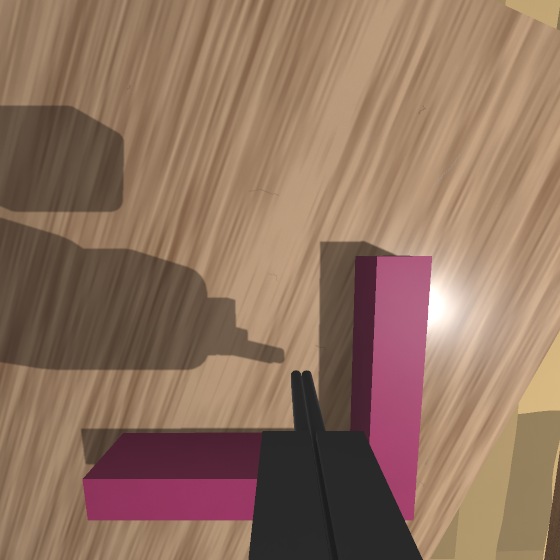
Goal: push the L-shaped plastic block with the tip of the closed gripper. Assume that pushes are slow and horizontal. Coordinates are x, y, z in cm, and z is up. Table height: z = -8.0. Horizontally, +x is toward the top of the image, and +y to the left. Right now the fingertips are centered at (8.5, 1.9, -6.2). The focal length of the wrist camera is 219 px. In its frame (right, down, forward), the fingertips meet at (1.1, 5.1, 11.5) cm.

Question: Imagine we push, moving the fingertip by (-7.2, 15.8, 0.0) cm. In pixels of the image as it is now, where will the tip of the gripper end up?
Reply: (21, 496)

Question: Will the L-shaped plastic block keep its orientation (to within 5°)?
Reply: Yes.

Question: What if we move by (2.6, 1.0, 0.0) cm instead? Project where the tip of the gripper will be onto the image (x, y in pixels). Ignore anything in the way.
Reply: (281, 328)

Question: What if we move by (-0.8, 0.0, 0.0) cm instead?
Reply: (300, 392)
